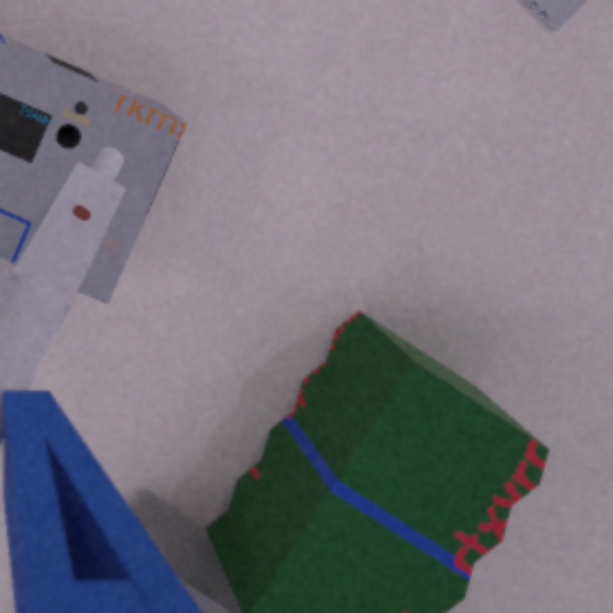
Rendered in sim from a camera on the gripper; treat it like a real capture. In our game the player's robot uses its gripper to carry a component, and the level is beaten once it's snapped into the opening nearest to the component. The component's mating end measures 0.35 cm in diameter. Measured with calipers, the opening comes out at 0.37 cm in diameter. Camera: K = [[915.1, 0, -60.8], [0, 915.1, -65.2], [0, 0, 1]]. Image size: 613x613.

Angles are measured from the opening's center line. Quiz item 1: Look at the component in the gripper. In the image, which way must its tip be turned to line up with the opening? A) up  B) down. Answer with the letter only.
B
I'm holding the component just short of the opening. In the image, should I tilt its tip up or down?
Down
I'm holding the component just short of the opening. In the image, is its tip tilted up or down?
Up
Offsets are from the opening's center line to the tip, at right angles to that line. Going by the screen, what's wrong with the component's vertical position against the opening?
It's low
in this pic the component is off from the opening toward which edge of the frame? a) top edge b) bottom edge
b
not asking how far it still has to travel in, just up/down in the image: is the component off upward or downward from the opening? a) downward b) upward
a
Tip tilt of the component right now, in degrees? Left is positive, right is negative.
-24°
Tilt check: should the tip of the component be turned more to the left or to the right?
left
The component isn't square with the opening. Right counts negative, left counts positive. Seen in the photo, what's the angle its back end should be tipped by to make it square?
-24°
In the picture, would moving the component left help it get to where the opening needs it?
Yes
